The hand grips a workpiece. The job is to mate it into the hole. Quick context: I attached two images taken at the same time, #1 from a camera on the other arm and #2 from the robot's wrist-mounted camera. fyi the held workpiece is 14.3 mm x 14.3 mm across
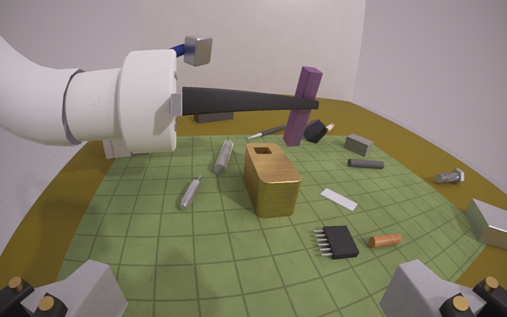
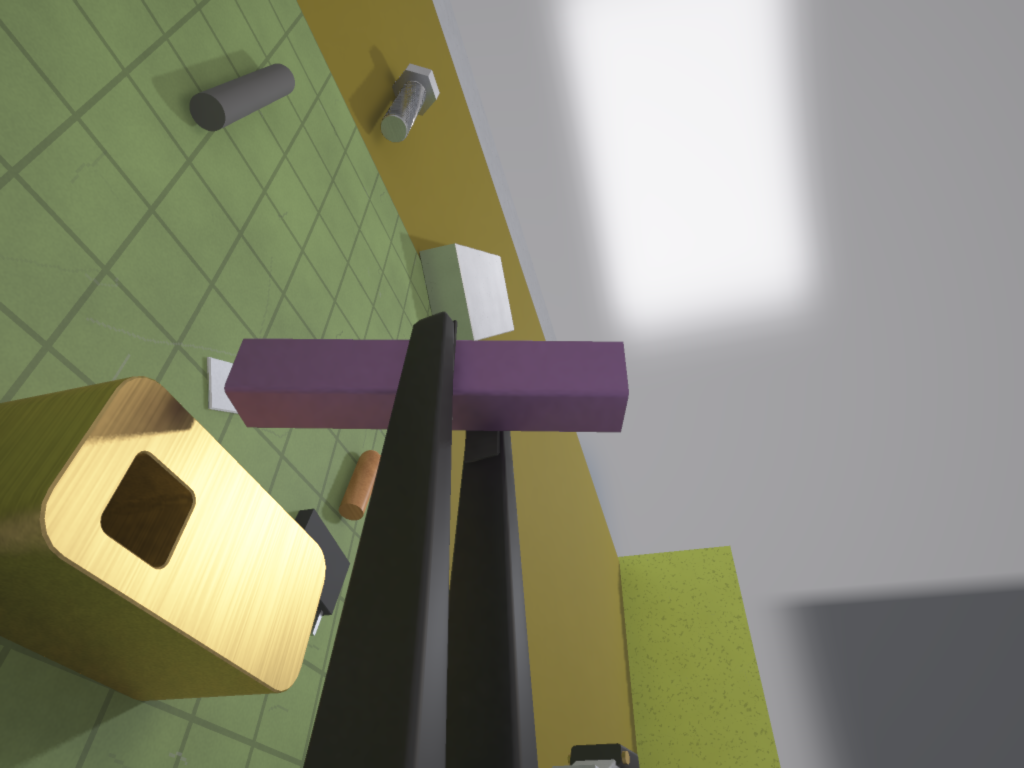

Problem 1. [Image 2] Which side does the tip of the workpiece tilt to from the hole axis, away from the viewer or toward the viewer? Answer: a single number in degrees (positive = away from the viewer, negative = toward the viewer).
-11
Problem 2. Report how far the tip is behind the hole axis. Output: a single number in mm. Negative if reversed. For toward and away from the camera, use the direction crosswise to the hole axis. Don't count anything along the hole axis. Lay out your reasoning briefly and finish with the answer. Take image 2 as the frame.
Image 2: tip at (246, 383), hole at (152, 509)
Image 1: tip at (290, 142), hole at (262, 150)
Let g be the gap along the axis, d the offset away from image 2's camera, and s the offset downward in image 2
s ≈ -21.5 mm
In image 2 it looks 18.7 mm out along the axis: 0.72 g + 0.69 d + 0.08 s = 18.7
In image 1 it looks 11.8 mm out along the axis: 0.91 g - 0.2 d - 0.37 s = 11.8
Solving: g = 8.7 mm, d = 20.5 mm
So: 20.5
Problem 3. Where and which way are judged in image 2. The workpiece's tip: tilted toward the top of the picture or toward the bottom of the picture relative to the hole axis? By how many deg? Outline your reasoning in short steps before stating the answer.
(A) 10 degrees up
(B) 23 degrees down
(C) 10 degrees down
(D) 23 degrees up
Tip at (246, 383)
50 mm back along its center line: (481, 385)
If it were straight, that would be at (468, 341)
The difference has a component of 43.3 px toward the bottom of the picture
At about 4.94 px/mm, that's 43.3 / 4.94 = 8.8 mm
Its back end leans asin(8.8 / 50) = 10° that way, so its tip points toward the top of the picture
So: A
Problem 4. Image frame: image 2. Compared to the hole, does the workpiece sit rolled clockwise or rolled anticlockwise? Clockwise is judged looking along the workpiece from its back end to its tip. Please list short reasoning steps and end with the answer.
Across its tip, its midline runs from (236, 410) to (256, 357)
Matched to the hole, that would run from (234, 408) to (257, 360)
So it's rolled about 6° anticlockwise
So: Anticlockwise
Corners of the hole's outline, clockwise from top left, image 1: (253, 146), (268, 146), (272, 153), (256, 153)
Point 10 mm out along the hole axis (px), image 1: (263, 141)
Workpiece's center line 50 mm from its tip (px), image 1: (304, 99)
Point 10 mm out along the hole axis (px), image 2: (198, 503)
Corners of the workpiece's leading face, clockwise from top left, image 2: (244, 335), (267, 378), (248, 430), (222, 389)
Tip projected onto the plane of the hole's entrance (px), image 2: (211, 389)
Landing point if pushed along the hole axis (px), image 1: (289, 149)
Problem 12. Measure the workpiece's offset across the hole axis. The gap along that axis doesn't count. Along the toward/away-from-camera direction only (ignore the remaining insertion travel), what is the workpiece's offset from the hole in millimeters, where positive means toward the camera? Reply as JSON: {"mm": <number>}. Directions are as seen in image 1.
{"mm": -11.2}
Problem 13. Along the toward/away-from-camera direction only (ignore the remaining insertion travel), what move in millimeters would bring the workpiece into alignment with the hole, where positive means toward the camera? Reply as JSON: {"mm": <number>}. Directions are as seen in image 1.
{"mm": 11.2}
